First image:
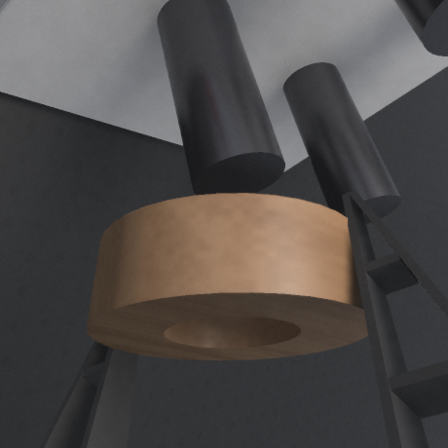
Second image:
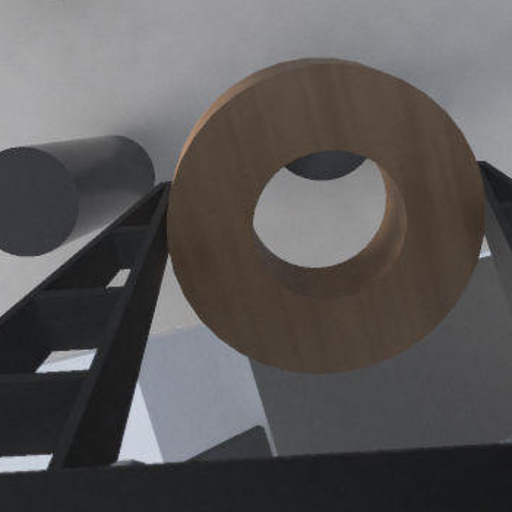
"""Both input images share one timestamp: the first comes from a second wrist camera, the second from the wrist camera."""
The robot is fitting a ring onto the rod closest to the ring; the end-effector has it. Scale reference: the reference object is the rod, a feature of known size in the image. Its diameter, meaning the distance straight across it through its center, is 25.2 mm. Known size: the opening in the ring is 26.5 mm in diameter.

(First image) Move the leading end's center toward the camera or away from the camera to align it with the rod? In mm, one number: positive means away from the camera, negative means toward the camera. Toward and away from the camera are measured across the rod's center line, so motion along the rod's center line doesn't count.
13
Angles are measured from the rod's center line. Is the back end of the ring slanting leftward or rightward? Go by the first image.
It slants leftward.
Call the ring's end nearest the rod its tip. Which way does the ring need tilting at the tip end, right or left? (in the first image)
Left
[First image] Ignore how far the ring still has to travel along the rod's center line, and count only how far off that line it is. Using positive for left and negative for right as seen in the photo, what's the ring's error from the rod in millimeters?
+6 mm
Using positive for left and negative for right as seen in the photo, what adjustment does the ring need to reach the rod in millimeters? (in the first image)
-6 mm
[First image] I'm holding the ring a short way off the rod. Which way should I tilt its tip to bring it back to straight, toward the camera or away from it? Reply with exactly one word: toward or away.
toward
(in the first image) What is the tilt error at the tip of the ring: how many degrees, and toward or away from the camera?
2° away from the camera
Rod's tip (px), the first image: (239, 178)
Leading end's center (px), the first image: (231, 249)
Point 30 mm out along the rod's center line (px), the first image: (273, 295)
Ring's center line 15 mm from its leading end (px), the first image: (232, 326)
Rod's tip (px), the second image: (321, 123)
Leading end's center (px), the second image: (318, 202)
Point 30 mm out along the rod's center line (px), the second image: (311, 128)
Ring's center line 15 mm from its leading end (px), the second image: (329, 224)
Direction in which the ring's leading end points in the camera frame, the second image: [-0.14, -0.23, 0.96]
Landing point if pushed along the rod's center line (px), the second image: (324, 189)
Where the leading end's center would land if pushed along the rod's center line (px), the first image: (209, 161)
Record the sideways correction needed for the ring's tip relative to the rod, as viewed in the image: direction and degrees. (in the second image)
Right, 11°
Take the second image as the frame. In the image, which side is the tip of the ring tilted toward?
Left
